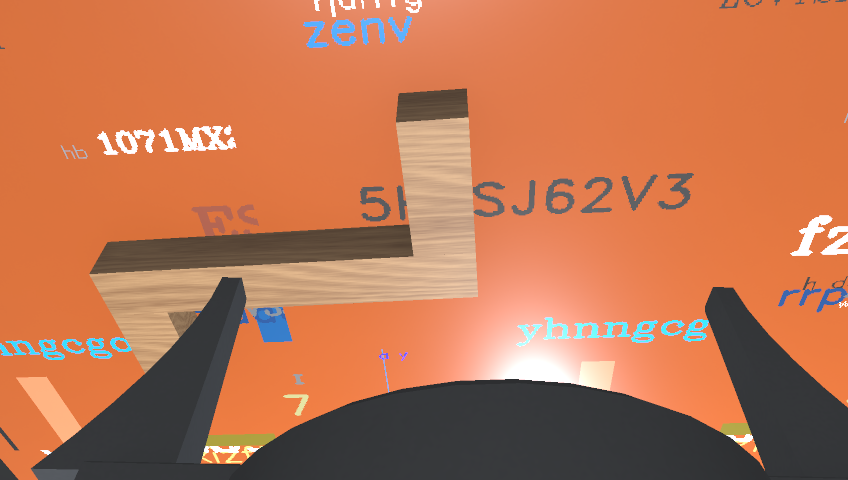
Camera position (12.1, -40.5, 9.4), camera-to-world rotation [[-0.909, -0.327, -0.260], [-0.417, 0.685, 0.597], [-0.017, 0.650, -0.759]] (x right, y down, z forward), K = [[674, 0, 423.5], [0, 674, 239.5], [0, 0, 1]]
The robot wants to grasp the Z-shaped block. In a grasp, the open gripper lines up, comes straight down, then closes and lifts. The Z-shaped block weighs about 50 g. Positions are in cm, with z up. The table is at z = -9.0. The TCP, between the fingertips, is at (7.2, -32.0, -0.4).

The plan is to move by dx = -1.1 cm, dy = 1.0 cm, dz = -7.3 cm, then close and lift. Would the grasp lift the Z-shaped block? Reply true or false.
true
